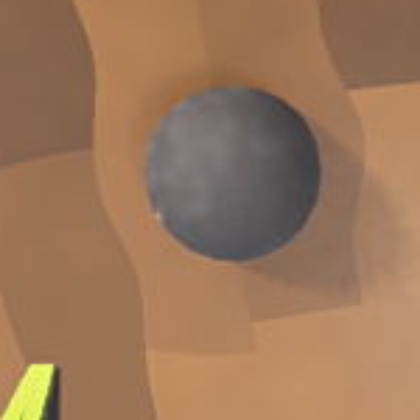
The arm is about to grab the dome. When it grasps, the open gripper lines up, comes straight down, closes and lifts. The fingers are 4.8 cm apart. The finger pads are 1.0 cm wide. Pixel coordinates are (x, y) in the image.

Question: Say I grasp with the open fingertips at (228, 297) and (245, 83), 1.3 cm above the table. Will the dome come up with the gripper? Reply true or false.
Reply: false
